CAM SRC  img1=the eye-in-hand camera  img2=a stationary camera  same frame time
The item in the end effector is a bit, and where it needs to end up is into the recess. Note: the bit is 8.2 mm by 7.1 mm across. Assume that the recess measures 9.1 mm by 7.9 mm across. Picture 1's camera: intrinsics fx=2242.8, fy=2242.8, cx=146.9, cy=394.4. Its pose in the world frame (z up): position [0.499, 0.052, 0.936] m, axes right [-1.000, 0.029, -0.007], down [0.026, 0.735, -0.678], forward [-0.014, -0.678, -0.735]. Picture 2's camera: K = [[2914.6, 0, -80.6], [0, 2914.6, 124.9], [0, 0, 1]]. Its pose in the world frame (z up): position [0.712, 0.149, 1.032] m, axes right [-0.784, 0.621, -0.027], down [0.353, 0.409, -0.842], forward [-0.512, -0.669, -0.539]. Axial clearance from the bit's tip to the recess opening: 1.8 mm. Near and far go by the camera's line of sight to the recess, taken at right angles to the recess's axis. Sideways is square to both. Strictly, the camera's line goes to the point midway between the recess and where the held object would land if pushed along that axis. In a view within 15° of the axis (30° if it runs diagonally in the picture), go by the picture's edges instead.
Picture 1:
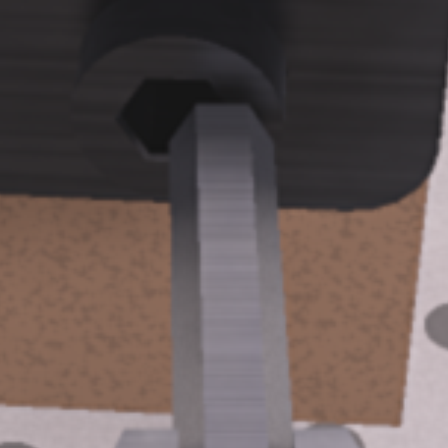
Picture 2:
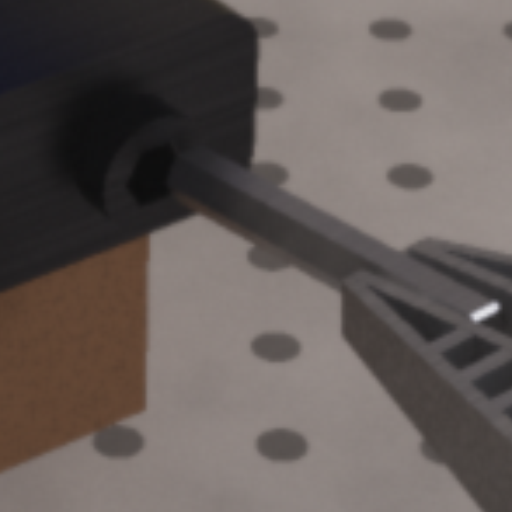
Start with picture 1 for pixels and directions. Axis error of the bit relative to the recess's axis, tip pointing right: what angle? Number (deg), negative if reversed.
-4
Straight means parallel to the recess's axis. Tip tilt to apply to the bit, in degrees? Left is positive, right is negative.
-4°
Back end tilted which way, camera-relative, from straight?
Toward the camera.
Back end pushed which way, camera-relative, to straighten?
Away from the camera.
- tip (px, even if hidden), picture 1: (221, 138)
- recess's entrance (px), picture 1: (176, 121)
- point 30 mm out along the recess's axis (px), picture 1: (147, 397)
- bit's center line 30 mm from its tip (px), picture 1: (231, 396)
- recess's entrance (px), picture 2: (156, 174)
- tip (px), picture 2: (186, 172)
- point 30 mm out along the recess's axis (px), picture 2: (299, 284)
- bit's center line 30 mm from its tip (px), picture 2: (346, 259)
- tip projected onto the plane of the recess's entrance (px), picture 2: (178, 165)
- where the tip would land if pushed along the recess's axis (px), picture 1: (222, 124)
